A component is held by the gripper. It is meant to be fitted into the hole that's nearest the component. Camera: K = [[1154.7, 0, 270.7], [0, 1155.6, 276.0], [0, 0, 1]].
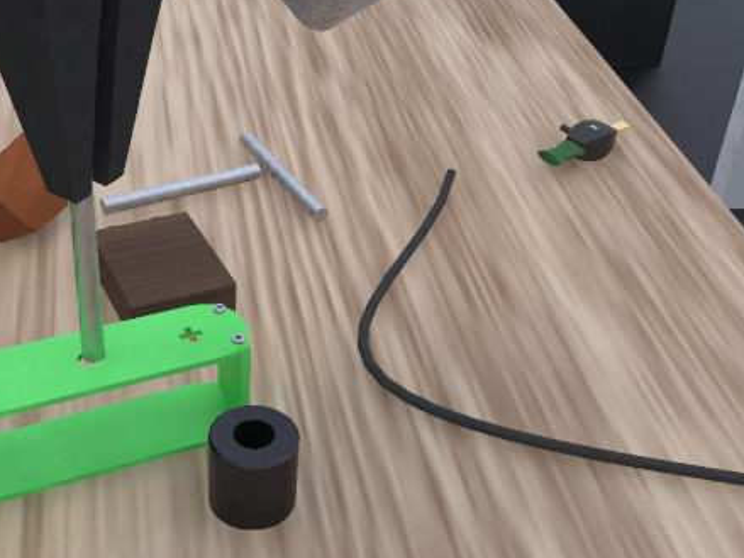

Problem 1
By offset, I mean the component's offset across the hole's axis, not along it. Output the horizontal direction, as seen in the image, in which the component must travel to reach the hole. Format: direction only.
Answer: left
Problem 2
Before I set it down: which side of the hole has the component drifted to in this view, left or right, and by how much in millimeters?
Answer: Right, 1.1 millimeters
